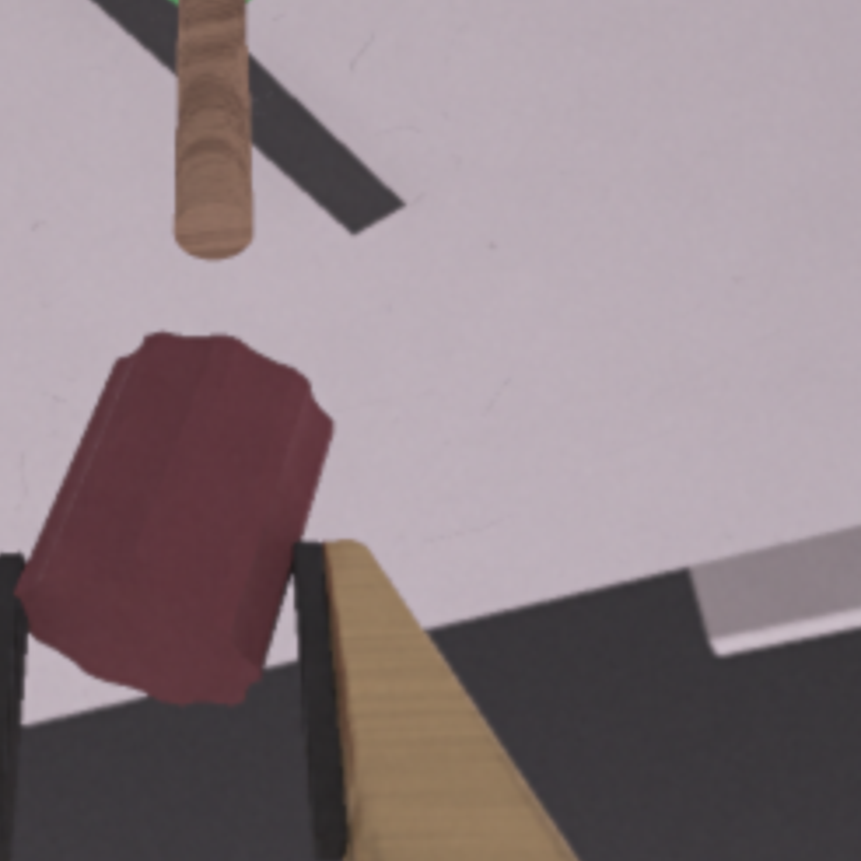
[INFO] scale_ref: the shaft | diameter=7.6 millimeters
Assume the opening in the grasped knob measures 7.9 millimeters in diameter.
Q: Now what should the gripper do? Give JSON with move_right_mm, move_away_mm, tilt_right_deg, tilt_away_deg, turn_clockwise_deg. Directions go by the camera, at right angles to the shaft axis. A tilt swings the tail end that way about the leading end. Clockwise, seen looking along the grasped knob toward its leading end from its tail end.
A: {"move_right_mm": -0.6, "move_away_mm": -1.7, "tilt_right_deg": 17, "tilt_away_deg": -2, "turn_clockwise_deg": 0}
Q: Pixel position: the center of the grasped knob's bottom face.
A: (221, 403)
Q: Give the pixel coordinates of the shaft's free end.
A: (213, 232)
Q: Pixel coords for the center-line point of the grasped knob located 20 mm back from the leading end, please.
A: (148, 605)
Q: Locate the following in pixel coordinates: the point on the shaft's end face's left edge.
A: (173, 233)
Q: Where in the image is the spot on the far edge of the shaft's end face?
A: (214, 260)
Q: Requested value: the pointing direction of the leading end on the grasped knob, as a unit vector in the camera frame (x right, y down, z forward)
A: [0.32, -0.77, 0.55]
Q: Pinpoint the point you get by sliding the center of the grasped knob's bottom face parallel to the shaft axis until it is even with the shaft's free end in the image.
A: (219, 245)
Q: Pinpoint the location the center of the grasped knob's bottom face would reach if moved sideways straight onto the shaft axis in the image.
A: (215, 392)
